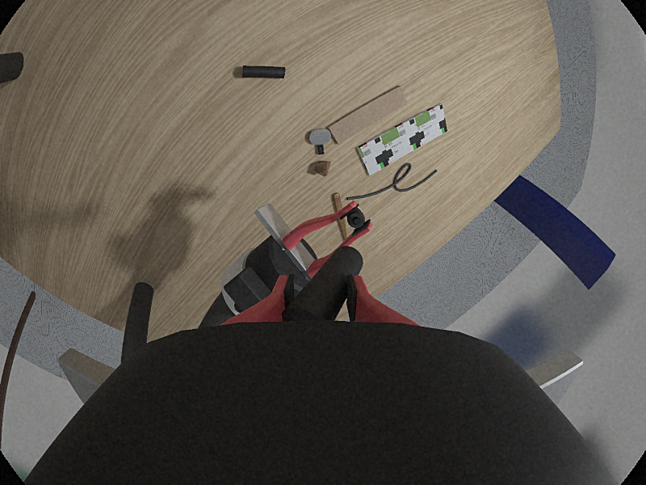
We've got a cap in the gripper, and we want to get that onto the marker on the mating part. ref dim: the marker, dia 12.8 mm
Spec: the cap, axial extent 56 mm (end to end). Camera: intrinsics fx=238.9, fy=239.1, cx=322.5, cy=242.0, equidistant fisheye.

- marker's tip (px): (356, 221)
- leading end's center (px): (347, 260)
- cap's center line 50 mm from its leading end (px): (308, 318)
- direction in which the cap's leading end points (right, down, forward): [0.36, -0.34, 0.87]
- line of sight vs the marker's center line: 8°
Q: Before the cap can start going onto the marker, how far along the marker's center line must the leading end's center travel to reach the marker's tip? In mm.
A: Unclear when looking along the axis: probably 47 to 65 mm. A side view would help.
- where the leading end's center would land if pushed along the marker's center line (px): (347, 238)
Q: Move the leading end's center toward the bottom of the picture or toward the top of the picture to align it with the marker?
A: up
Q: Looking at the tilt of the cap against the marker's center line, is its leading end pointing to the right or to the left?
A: right
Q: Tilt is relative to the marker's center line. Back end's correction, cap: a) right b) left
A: a
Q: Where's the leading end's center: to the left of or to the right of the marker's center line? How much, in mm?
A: left, 6.9 mm
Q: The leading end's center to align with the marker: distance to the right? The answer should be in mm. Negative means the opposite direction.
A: +6.9
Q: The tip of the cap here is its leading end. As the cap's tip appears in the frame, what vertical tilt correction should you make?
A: Tip tilted down
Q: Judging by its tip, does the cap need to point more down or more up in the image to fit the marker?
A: down
